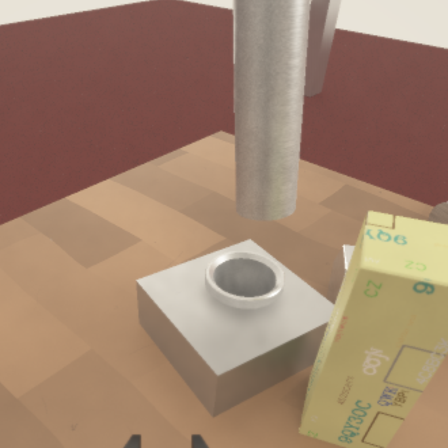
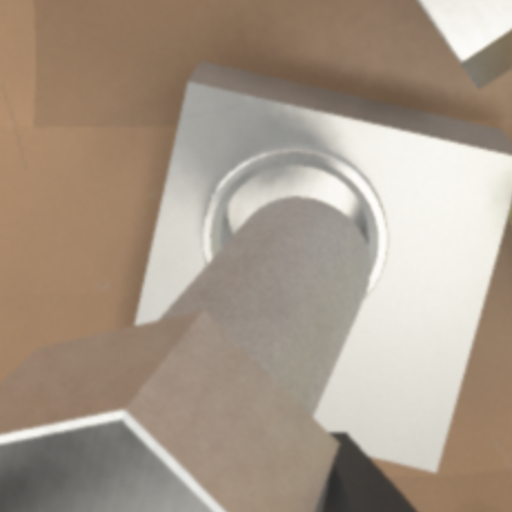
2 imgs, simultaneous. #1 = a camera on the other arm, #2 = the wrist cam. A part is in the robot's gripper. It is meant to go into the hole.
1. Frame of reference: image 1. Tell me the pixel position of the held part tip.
(265, 208)
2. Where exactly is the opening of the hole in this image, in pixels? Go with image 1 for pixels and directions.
(245, 273)
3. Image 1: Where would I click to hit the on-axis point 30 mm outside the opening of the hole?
(253, 214)
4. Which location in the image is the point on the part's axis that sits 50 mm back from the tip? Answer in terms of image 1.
(269, 66)
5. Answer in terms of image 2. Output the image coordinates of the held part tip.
(300, 265)
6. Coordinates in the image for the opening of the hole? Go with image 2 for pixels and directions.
(294, 240)
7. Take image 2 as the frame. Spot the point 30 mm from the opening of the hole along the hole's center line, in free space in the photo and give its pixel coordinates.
(290, 290)
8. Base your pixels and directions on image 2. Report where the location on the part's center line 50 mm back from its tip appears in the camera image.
(234, 370)
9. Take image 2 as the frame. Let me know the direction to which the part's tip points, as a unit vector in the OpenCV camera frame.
[0.27, -0.17, 0.95]
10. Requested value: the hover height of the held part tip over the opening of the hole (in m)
0.032 m
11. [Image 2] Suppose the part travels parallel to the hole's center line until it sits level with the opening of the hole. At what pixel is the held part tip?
(303, 215)
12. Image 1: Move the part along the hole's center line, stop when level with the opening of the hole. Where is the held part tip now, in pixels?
(255, 270)
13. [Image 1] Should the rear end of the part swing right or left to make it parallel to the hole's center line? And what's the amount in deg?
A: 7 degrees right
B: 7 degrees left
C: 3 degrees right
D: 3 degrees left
A
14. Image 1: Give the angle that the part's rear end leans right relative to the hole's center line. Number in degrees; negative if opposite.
-7
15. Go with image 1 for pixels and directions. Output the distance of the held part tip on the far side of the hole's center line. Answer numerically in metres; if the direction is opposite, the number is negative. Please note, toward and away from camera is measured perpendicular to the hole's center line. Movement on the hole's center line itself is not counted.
+0.003
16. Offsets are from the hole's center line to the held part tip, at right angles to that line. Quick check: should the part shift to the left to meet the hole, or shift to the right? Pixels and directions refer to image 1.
It should shift to the left.
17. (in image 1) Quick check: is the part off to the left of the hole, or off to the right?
It's off to the right.
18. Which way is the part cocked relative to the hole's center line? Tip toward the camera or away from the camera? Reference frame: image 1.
Toward
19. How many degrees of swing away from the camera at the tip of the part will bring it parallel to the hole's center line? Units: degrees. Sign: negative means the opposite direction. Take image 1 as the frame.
+6
